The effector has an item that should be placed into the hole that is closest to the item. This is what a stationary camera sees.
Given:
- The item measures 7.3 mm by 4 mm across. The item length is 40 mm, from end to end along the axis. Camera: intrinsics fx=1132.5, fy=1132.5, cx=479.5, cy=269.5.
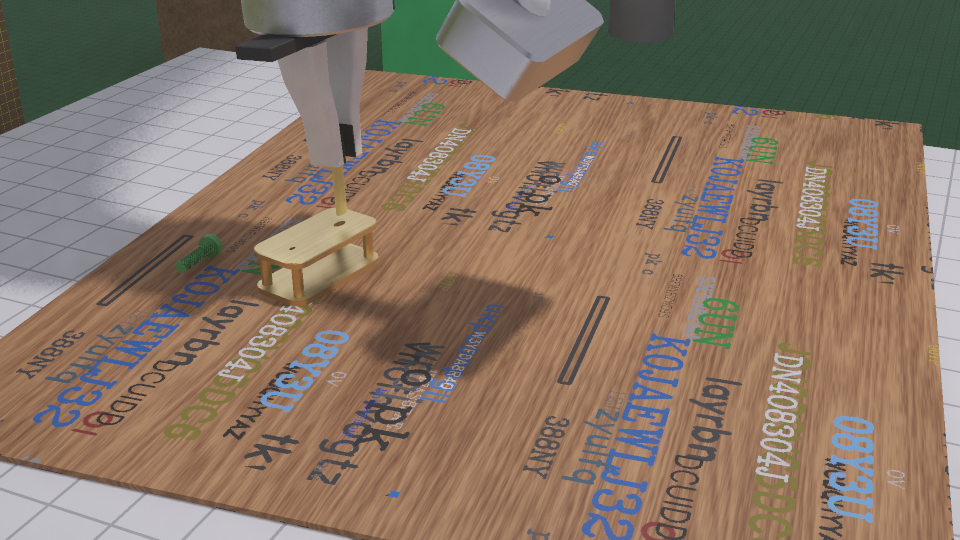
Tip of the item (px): (341,212)
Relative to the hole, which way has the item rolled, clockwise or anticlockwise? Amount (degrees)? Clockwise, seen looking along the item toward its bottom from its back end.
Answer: Hard to tell from this view: probably between 8 deg clockwise and 23 deg anticlockwise. A closer look or another angle would help.
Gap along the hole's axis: 6 mm
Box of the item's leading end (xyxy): [336, 209, 347, 215]
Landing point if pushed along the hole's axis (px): (342,224)
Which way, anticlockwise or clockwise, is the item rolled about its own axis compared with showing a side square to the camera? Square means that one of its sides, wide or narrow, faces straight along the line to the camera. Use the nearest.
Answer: Clockwise
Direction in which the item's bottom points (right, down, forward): [0.03, 0.85, 0.53]
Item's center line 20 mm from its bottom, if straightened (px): (339,173)
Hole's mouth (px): (339,223)
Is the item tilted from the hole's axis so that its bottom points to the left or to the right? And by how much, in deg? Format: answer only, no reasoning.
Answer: Right, 2 deg
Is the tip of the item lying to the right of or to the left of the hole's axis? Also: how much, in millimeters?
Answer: Right, 1 mm
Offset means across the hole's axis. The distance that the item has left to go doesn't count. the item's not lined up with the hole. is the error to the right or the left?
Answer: to the right
